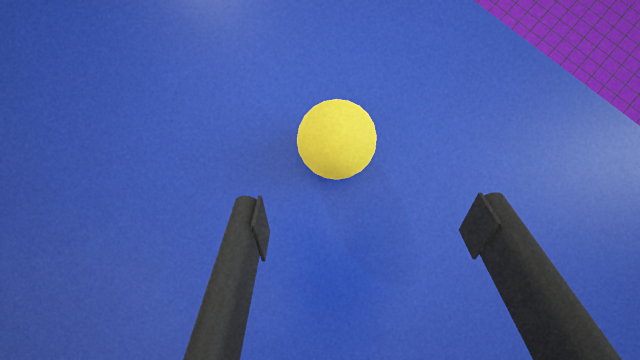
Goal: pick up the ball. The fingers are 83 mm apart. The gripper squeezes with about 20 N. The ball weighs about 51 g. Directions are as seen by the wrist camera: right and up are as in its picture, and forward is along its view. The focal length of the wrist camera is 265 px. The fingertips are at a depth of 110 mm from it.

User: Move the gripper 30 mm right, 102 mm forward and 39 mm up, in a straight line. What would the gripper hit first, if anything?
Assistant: The ball

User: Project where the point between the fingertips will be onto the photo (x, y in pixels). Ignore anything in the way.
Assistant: (382, 148)

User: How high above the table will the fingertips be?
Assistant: -1 mm

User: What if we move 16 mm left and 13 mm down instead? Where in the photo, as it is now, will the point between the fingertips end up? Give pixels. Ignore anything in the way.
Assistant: (327, 243)

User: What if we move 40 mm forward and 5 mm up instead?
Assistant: (354, 196)
